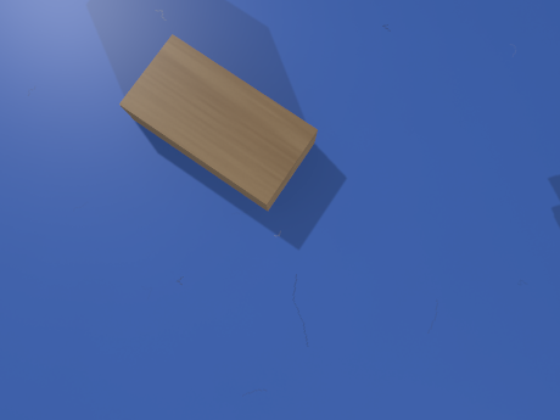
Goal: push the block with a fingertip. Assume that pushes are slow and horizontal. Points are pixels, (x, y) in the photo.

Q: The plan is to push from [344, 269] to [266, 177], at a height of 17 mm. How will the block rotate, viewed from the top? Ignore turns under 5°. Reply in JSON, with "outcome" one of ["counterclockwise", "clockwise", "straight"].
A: {"outcome": "straight"}
